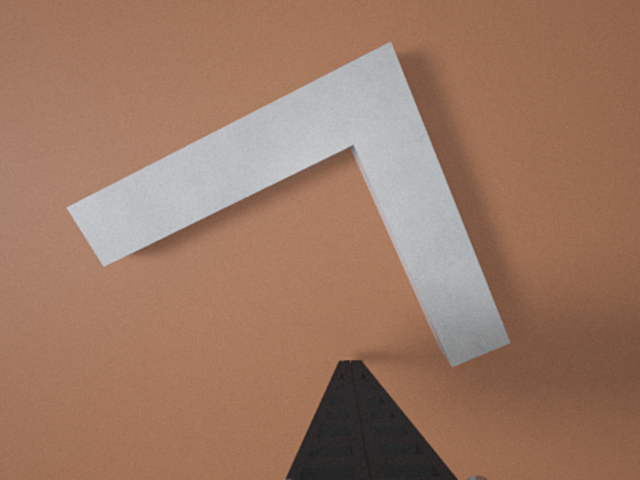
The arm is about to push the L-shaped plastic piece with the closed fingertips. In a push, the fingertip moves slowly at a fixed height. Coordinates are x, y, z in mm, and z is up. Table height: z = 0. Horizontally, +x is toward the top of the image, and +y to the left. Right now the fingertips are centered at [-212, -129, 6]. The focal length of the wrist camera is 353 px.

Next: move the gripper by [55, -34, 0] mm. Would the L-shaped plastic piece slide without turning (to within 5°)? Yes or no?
No

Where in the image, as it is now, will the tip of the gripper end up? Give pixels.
[448, 223]

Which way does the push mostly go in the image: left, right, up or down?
up

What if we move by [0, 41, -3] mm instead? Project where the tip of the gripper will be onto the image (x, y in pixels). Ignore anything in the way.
[243, 360]

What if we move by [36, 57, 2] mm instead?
[190, 275]

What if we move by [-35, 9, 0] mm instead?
[326, 443]

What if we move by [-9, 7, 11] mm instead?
[333, 405]
